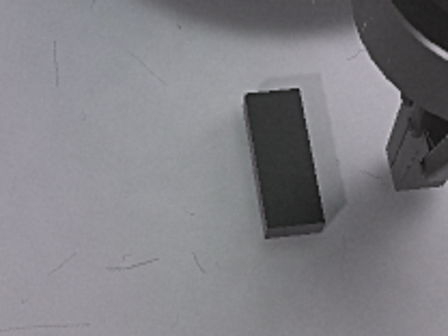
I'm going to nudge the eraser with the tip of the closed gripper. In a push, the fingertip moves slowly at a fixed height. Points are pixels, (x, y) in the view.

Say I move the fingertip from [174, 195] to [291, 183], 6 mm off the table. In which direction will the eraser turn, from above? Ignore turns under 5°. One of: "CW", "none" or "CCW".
CCW
